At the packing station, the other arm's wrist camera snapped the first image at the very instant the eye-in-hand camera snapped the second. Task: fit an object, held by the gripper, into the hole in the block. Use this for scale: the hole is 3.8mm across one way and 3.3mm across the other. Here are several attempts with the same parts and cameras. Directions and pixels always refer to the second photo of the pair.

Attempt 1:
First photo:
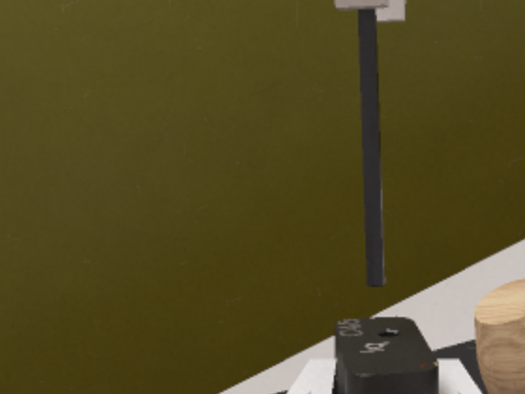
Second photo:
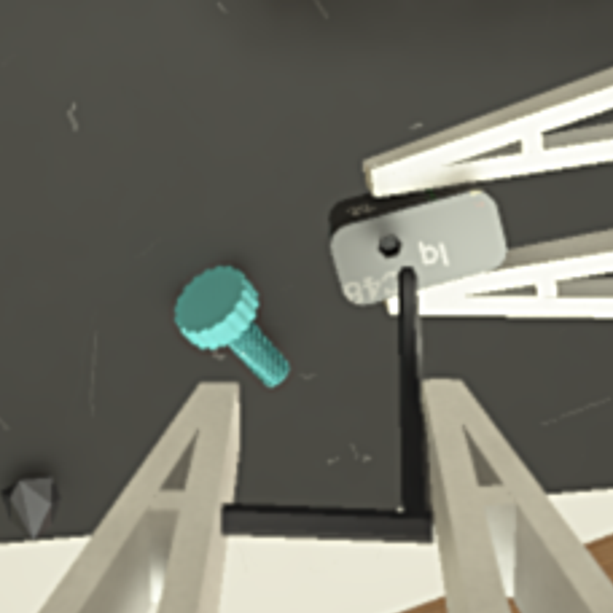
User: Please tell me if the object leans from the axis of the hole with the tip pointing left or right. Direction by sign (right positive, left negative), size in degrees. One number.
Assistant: 4

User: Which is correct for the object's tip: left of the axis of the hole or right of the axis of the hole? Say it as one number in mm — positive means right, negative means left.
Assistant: 1.7

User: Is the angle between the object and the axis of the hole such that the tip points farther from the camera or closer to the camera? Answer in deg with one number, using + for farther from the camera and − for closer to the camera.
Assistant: 0

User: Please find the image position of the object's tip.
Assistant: (407, 274)

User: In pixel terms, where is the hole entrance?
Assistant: (389, 247)

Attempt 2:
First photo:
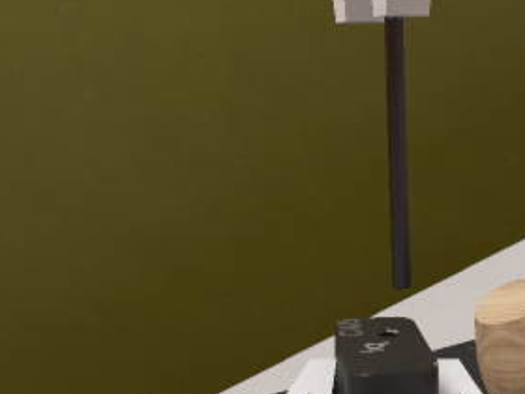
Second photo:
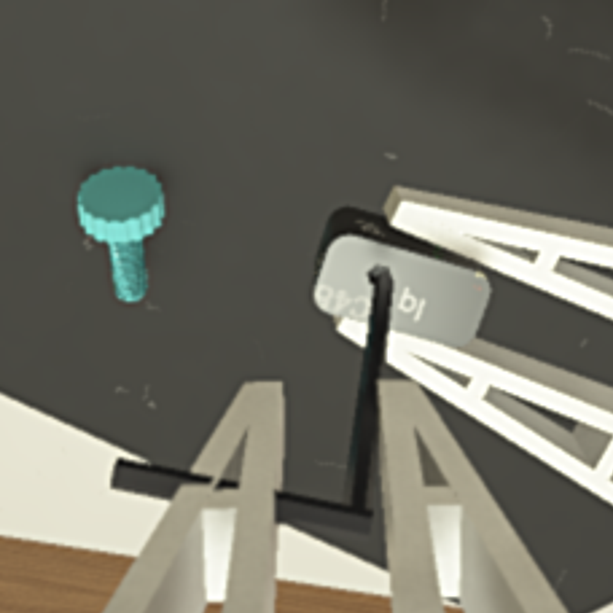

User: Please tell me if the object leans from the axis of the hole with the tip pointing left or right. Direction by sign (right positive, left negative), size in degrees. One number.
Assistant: 5

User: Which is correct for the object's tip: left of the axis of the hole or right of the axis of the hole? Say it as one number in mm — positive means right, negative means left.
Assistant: 0.7

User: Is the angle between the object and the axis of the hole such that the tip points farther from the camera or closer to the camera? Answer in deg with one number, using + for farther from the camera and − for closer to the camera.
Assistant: 2

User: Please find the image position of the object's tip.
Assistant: (384, 280)

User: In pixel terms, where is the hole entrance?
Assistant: (379, 276)

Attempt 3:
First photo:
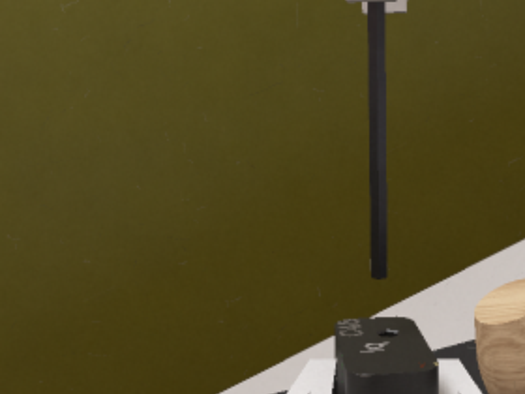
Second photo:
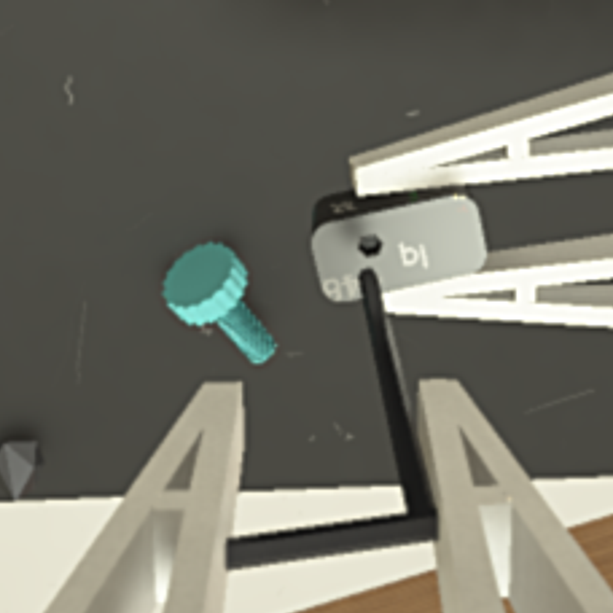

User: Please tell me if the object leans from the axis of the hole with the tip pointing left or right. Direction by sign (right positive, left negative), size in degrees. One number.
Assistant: -3

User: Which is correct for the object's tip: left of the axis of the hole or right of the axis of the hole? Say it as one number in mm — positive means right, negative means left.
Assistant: -1.0

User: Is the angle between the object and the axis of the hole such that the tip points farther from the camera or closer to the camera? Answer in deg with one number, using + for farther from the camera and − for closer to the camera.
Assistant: 0

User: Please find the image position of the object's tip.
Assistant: (367, 275)

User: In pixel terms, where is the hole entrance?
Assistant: (370, 246)

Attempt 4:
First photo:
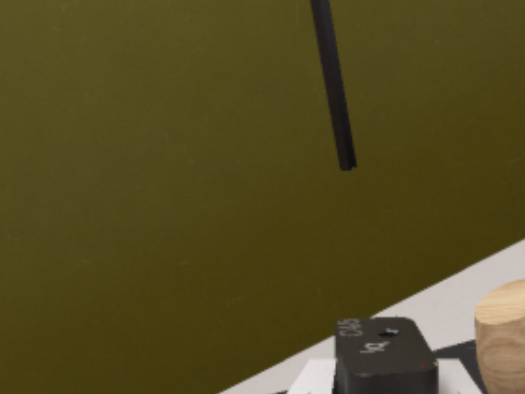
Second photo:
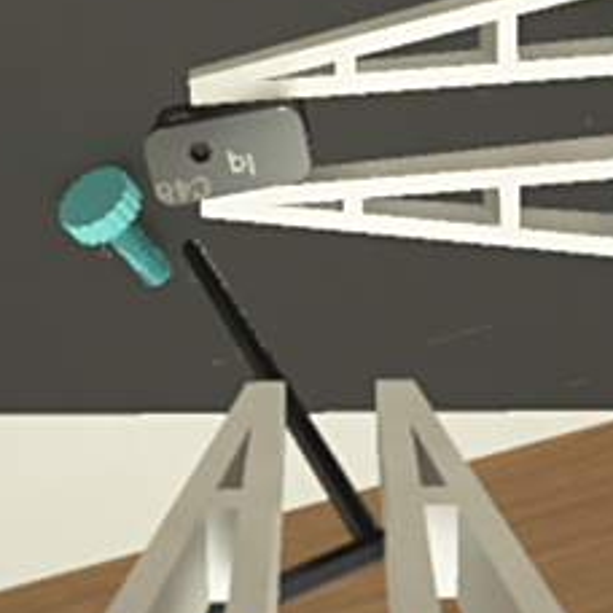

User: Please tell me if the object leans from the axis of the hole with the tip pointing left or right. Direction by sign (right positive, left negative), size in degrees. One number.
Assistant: -22

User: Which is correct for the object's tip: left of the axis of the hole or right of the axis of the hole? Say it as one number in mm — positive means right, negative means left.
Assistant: 2.8

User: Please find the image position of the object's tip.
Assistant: (190, 246)

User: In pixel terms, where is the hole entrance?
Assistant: (200, 153)

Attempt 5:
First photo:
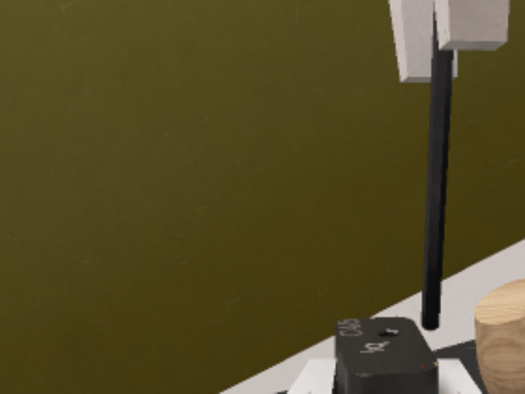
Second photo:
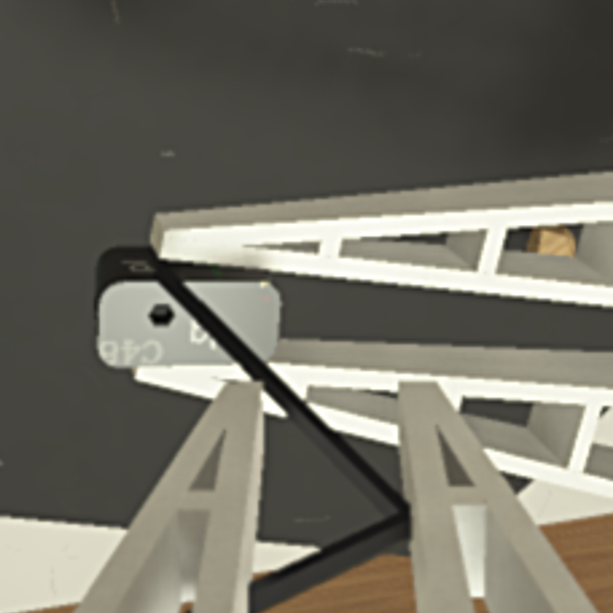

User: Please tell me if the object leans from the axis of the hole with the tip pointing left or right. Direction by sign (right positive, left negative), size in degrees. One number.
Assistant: -16

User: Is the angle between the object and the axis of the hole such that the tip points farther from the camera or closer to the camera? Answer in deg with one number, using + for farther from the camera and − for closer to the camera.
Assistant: -4

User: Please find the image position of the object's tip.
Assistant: (160, 272)

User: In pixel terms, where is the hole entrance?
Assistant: (161, 315)
